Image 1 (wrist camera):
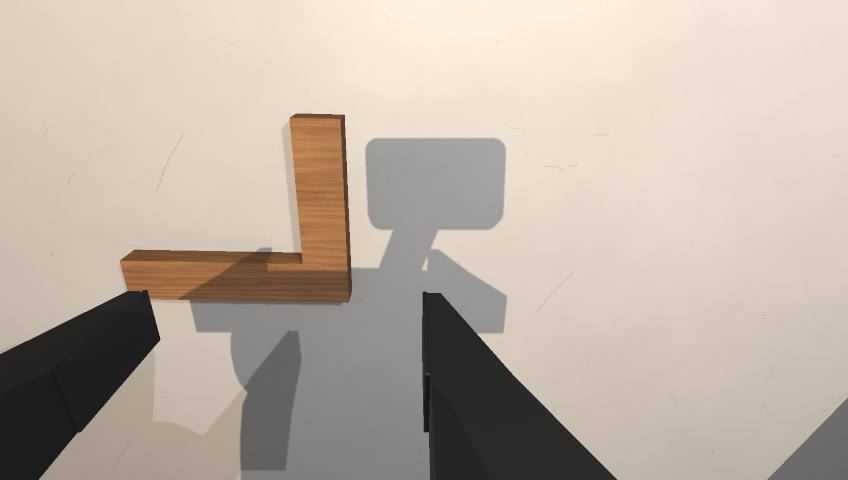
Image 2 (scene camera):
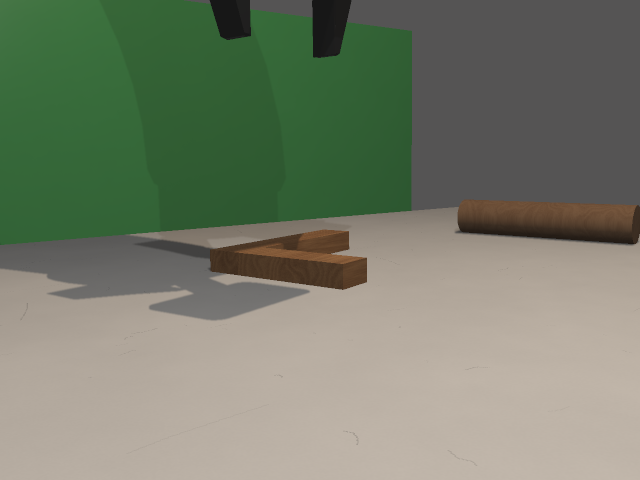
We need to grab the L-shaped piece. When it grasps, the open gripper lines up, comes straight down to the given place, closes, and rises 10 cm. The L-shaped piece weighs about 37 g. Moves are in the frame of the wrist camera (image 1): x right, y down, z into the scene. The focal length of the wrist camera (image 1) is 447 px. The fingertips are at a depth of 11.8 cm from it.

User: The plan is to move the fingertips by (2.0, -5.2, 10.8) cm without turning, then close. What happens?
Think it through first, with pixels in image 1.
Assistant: Open fingertips: (323, 176) and (461, 177)
Their height above the table: 0.6 cm
Way in: a finger hits the L-shaped piece at (319, 195).
Answer: A finger hits the L-shaped piece on the way in.

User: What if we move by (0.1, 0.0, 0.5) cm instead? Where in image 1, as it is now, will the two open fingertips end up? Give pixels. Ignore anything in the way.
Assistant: (169, 312) and (426, 313)

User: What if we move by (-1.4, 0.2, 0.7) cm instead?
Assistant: (119, 319) and (371, 320)

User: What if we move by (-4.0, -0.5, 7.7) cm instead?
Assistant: (168, 272) and (330, 273)

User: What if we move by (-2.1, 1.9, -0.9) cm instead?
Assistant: (44, 398) and (334, 399)
